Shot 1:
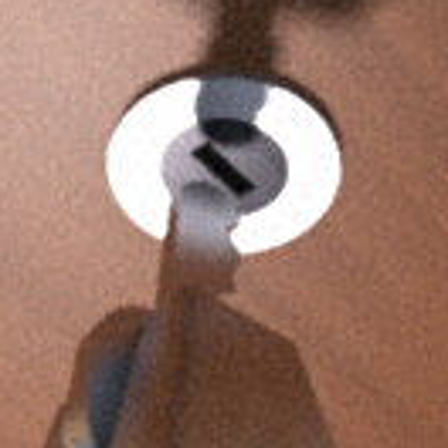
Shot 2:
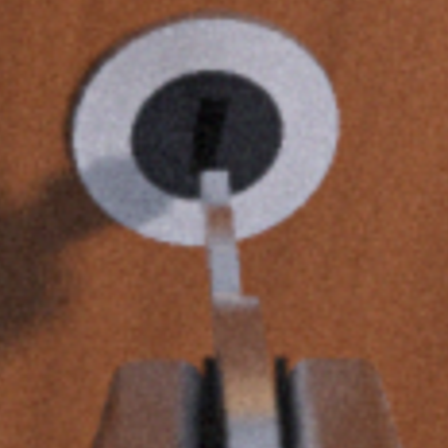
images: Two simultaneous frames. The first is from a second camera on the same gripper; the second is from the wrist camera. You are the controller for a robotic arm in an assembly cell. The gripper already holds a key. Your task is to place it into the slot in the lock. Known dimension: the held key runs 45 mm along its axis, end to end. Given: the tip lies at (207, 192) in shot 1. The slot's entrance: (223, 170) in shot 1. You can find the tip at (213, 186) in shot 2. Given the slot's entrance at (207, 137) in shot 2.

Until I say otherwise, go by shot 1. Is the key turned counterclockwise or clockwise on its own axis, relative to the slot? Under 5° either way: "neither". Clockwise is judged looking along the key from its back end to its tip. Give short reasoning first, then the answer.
Across its tip, its midline runs from (198, 186) to (217, 198)
Matched to the slot, that would run from (200, 185) to (215, 199)
So it's rolled about 11° counterclockwise
Answer: counterclockwise
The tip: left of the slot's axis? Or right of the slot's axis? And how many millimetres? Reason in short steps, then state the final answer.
Tip at (207, 192), slot at (223, 170)
Gap along the axis ≈ 5.0 mm
Pushed straight in, it lands at (209, 160)
Its miss has a component of 14.3 px left
Scale that way ≈ 9.69 px/mm
Offset = 14.3 / 9.69 = 1.5 mm
Answer: left, 1.5 mm
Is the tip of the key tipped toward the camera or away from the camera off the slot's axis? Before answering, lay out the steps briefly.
If it were straight, the key would be seen about 41° from end-on
It's seen about 38° from end-on
Its back end leans 41 - 38 = 3° toward the camera, so its tip points away from the camera
Answer: away
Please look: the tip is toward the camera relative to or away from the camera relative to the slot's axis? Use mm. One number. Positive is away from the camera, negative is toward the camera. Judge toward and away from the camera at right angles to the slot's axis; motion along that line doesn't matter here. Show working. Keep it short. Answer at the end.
Shot 1: tip at (207, 192), slot at (223, 170)
Shot 2: tip at (213, 186), slot at (207, 137)
Let g be the gap along the axis, d the offset away from shot 1's camera, and s the offset to the right in shot 1
s ≈ -1.5 mm
In shot 1 it looks 2.4 mm out along the axis: 0.65 g + 0.76 d + 0.01 s = 2.4
In shot 2 it looks 4.3 mm out along the axis: 0.55 g - 0.38 d - 0.74 s = 4.3
Solving: g = 5.0 mm, d = -1.1 mm
Answer: -1.1
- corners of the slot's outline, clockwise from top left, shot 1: (188, 152), (207, 140), (257, 187), (239, 198)
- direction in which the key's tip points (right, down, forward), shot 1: [0.07, -0.64, 0.77]
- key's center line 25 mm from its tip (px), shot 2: (236, 386)
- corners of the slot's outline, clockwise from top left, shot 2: (201, 96), (229, 99), (212, 176), (186, 173)
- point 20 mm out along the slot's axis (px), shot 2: (234, 273)
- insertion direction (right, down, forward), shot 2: [-0.13, -0.60, 0.79]
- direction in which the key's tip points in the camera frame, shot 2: [-0.09, -0.64, 0.76]
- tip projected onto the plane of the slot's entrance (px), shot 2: (206, 154)
